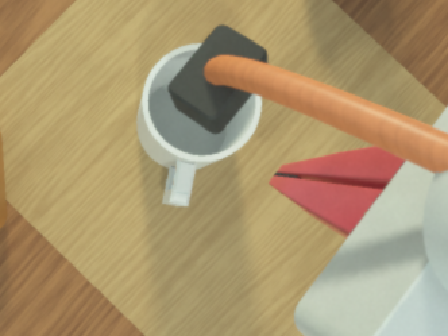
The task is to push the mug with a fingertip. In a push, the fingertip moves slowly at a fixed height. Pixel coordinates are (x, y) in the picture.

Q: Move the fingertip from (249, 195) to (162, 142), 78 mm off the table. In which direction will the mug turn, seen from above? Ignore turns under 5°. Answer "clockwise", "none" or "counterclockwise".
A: clockwise
